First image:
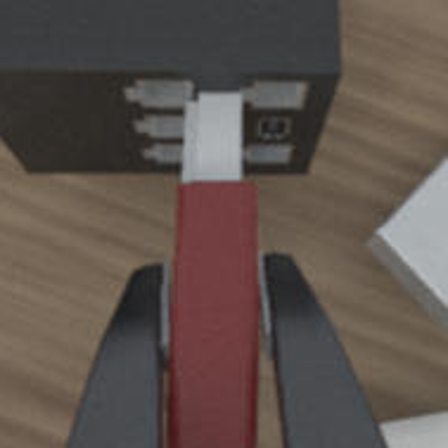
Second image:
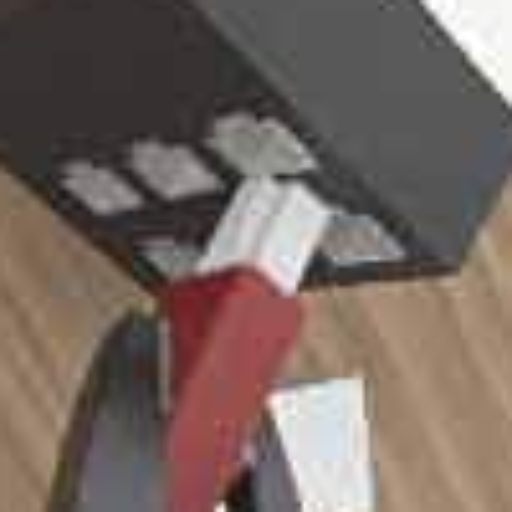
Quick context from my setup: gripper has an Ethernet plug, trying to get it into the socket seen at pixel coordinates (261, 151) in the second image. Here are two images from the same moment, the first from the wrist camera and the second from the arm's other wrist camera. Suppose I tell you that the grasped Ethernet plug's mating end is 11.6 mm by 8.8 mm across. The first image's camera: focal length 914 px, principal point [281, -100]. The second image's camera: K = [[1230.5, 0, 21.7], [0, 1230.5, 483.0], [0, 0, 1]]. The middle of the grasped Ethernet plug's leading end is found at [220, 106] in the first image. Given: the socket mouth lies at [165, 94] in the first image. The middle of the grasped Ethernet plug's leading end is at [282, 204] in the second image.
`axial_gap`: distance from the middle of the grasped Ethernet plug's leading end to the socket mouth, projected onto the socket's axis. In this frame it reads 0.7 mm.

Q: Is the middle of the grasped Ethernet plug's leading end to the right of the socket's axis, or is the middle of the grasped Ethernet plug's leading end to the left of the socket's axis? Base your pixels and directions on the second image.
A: right

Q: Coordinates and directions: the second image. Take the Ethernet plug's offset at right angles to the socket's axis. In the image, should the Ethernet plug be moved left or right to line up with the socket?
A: Left

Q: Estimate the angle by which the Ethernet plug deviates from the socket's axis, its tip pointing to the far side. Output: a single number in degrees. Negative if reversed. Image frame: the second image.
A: +5

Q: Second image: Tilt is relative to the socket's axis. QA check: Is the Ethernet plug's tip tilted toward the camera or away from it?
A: The tip is tilted 5° away from the camera.

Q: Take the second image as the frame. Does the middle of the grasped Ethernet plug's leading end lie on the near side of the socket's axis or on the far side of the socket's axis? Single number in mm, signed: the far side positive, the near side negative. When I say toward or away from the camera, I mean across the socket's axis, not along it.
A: +7.7

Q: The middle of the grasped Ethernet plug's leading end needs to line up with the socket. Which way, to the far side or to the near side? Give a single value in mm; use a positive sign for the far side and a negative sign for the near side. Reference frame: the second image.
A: -7.7

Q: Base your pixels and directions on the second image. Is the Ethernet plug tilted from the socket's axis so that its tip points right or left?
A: left

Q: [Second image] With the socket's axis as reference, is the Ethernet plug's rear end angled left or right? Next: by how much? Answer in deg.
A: right, 3 degrees
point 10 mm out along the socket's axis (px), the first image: [162, 157]
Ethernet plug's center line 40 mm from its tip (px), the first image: [213, 378]
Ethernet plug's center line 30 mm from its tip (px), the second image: [189, 395]
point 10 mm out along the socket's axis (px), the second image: [223, 216]
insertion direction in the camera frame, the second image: [0.50, -0.85, 0.19]
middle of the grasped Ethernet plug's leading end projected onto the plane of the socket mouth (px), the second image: [285, 199]
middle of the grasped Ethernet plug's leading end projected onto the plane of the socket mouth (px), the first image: [220, 102]

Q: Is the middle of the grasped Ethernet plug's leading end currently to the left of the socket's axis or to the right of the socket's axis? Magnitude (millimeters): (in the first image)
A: right, 8.9 mm

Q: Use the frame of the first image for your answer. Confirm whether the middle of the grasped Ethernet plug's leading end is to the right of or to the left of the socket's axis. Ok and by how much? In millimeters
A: right, 8.9 mm
